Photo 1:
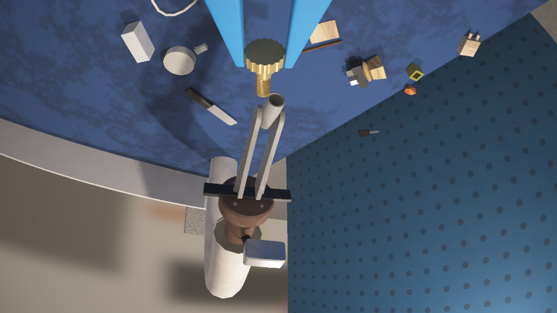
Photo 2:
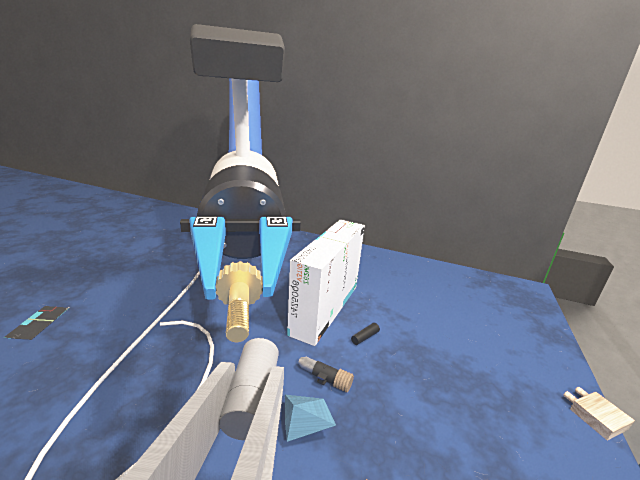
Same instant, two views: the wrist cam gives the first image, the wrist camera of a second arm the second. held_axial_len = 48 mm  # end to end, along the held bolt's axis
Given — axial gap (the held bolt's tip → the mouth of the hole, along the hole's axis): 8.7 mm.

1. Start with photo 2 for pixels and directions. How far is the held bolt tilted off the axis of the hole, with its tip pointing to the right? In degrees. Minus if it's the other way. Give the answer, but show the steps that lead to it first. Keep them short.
Tip at [237, 334]
30 mm back along its center line: [239, 298]
If it were straight, that would be at [250, 300]
The difference has a component of 11.2 px to the left
At about 1.69 px/mm, that's 11.2 / 1.69 = 6.6 mm
Its rear end leans asin(6.6 / 30) = 13° that way, so its tip points to the right
So: 13
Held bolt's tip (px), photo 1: [263, 92]
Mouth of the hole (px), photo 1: [276, 99]
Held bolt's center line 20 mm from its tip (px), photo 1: [263, 76]
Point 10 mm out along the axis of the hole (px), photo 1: [279, 92]
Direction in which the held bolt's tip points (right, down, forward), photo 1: [-0.06, 0.37, 0.93]
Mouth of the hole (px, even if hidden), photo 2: [261, 351]
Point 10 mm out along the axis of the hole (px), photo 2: [264, 337]
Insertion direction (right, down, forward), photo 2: [-0.03, 0.42, -0.91]
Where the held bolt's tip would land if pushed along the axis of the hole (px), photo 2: [232, 346]
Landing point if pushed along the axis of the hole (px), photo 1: [260, 98]

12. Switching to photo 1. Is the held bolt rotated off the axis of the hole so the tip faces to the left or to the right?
Right

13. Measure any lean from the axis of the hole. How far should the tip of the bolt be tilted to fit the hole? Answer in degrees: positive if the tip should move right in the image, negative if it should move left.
-11°

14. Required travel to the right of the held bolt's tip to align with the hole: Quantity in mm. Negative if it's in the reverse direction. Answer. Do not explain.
12.9

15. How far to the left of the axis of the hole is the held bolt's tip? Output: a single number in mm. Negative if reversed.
12.9
